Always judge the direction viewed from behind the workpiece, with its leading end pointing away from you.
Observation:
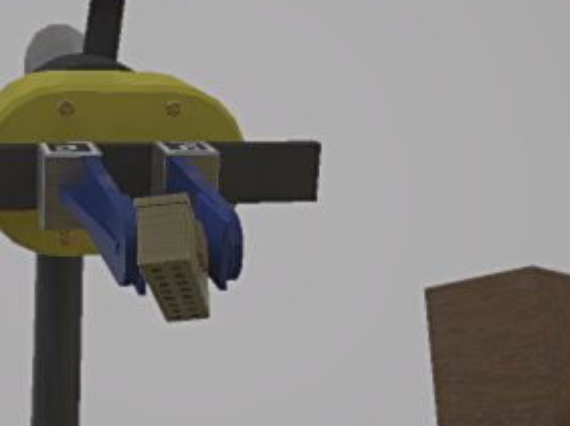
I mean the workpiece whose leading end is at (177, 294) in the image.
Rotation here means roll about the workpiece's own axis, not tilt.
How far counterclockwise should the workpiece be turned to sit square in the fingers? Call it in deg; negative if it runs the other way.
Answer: 21
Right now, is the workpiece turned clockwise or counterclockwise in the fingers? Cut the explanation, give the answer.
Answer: clockwise
